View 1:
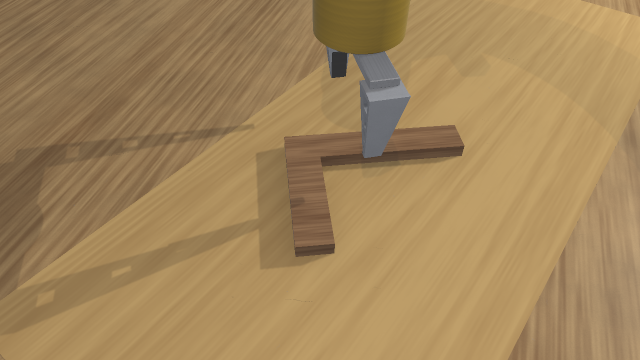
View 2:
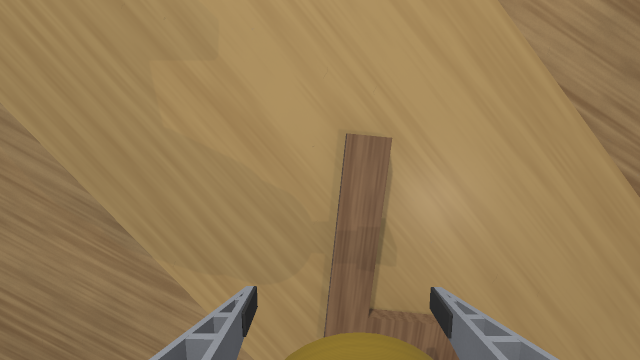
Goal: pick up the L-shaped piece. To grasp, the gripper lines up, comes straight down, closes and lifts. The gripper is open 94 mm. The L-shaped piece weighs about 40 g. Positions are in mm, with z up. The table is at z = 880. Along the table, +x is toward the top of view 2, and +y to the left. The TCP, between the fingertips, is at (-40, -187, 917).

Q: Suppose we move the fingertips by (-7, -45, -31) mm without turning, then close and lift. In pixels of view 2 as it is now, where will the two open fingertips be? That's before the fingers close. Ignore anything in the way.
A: (337, 280) and (481, 281)

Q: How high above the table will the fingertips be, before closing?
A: 6 mm

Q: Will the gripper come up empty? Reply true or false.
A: true

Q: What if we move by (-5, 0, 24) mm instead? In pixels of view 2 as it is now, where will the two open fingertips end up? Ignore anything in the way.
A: (246, 334) and (447, 336)

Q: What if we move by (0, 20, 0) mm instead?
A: (221, 296) and (392, 297)
